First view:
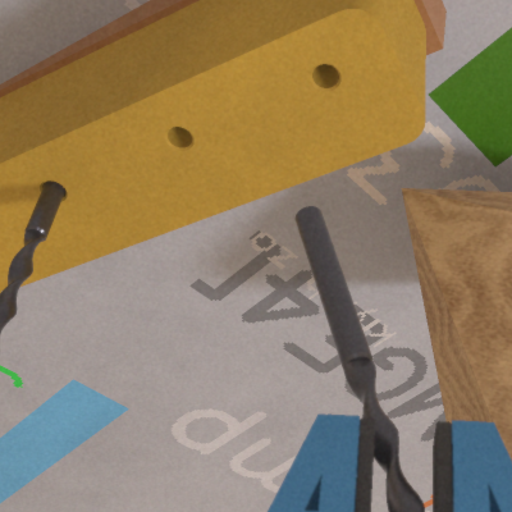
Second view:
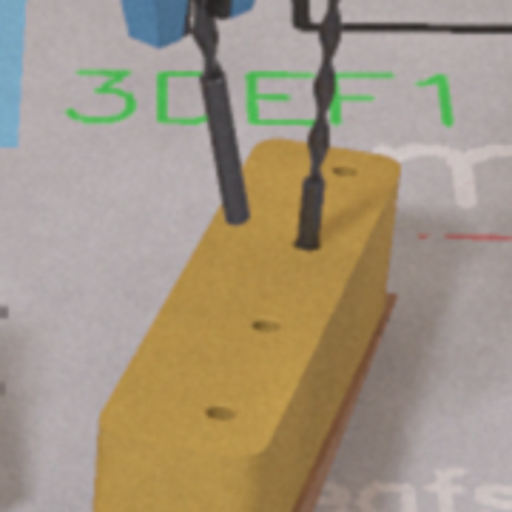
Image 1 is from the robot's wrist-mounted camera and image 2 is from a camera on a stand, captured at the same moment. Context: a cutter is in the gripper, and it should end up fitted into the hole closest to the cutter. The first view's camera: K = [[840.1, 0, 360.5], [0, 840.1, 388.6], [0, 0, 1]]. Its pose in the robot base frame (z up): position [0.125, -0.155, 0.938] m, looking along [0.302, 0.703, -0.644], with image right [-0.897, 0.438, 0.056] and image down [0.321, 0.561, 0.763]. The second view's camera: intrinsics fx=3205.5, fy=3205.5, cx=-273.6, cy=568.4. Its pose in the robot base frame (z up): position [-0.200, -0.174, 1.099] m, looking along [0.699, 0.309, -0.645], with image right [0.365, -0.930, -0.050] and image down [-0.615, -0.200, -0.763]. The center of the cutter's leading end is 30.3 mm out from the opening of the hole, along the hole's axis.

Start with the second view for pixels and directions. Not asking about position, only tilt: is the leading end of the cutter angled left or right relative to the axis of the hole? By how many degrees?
Right, 12°

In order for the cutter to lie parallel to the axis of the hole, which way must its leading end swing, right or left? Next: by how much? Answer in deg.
Left, 12°
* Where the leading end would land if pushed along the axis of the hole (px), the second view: (220, 411)
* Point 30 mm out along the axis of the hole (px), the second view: (238, 221)
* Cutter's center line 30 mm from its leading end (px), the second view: (206, 42)
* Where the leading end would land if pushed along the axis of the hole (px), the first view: (325, 78)
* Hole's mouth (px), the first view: (325, 77)
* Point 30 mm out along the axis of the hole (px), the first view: (307, 213)
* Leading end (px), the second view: (237, 219)

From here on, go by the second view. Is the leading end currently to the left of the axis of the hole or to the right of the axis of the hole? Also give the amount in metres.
Left, 0.0001 m

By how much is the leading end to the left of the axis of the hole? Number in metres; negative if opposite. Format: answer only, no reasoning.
0.0001
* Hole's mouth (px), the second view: (220, 411)
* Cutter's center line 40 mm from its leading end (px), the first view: (397, 482)
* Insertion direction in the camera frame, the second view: [0.01, 0.83, 0.56]
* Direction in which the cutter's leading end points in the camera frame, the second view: [0.25, 0.68, 0.69]

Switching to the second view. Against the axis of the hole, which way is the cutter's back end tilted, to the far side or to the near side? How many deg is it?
Near side, 14°

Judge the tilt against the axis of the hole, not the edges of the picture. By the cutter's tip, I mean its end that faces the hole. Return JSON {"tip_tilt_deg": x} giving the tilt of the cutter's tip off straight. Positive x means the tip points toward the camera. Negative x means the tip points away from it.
{"tip_tilt_deg": -14}
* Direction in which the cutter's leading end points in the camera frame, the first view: [-0.26, -0.78, 0.57]
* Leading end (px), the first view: (308, 215)

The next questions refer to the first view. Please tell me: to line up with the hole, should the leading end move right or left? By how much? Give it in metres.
Left, 0.0001 m
